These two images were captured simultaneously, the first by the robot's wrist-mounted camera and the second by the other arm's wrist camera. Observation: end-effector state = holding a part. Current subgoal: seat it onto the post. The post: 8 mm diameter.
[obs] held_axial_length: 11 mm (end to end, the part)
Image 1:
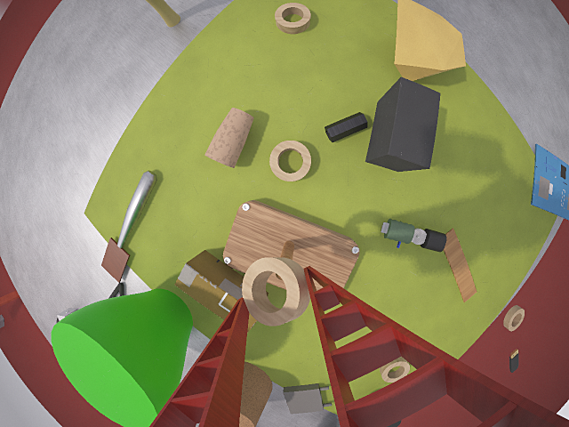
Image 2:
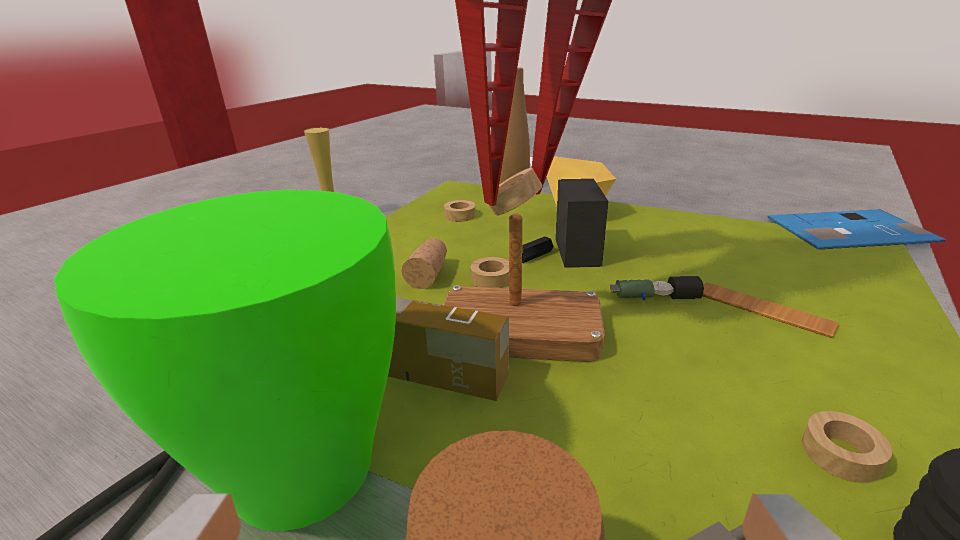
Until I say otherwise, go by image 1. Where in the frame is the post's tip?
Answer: (282, 274)
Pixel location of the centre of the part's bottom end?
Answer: (281, 289)
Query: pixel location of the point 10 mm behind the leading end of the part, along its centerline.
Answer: (269, 291)
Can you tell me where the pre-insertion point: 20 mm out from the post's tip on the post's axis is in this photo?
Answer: (279, 290)
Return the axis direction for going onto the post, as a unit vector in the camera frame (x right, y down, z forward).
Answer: [0.07, -0.12, 0.99]
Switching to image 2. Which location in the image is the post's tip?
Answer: (515, 215)
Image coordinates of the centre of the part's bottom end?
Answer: (518, 200)
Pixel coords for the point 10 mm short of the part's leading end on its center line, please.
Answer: (509, 185)
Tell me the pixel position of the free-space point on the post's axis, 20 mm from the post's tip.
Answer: (516, 181)
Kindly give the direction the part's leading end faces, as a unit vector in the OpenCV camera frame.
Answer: [0.54, 0.80, 0.27]
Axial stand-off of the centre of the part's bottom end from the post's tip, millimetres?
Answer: 10.6 mm
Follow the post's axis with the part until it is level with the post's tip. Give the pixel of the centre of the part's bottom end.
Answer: (518, 217)
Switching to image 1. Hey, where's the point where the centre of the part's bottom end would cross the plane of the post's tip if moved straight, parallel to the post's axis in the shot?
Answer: (283, 281)
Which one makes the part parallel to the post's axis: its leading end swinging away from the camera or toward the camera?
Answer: toward
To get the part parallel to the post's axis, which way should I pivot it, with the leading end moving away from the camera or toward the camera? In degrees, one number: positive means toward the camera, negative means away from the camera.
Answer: 11
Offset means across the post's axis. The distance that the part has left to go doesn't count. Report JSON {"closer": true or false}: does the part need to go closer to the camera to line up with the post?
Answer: {"closer": true}
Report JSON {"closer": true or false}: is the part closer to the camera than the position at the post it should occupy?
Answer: {"closer": false}
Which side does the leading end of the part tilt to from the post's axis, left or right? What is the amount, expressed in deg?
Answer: right, 31 degrees
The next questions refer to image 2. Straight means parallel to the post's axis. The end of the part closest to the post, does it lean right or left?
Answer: It leans right.
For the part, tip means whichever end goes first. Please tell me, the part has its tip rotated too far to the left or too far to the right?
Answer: Too far to the right.
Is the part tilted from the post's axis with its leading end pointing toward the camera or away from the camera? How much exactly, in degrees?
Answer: toward, 7 degrees
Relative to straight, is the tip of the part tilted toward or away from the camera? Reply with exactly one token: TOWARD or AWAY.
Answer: TOWARD
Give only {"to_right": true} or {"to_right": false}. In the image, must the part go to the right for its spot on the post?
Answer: {"to_right": false}
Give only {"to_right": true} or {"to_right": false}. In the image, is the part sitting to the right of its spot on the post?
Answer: {"to_right": true}
